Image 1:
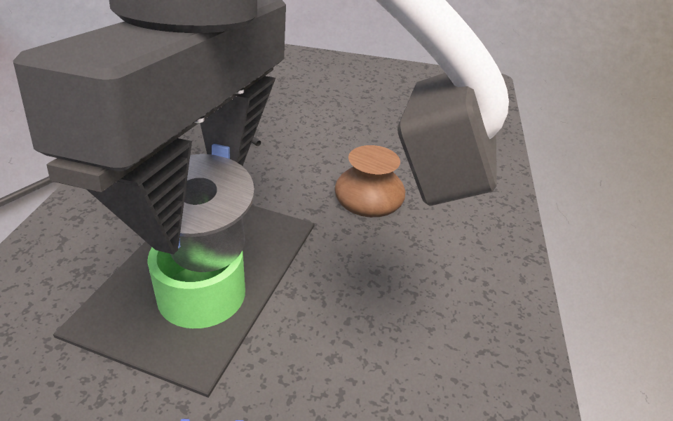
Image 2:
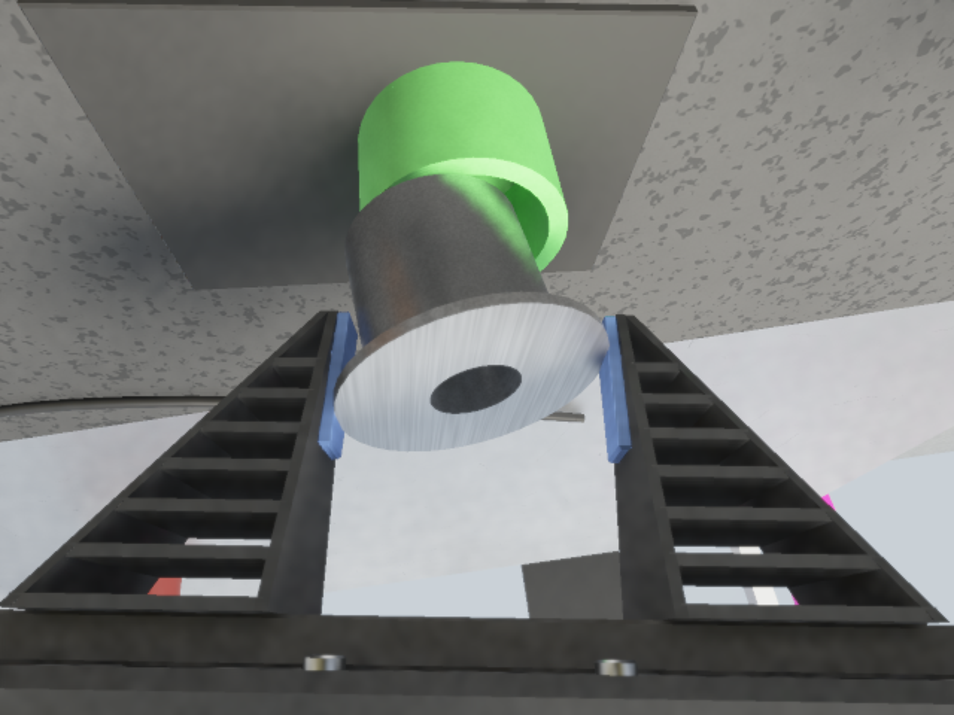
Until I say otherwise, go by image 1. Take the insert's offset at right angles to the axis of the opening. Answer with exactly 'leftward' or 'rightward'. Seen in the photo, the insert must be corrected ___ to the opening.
leftward

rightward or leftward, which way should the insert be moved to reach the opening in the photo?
leftward

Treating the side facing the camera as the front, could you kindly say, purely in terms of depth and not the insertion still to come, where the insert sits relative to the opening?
Behind it

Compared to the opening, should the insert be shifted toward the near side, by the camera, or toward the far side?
Toward the near side, 4.4 mm.

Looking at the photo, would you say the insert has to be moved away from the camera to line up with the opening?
No

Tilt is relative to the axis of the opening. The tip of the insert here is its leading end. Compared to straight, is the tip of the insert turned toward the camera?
No

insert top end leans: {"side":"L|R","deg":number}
{"side":"L","deg":2.5}

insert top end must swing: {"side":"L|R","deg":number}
{"side":"R","deg":2.5}

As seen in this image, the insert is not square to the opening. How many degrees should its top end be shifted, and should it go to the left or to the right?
2.5 degrees, to the right
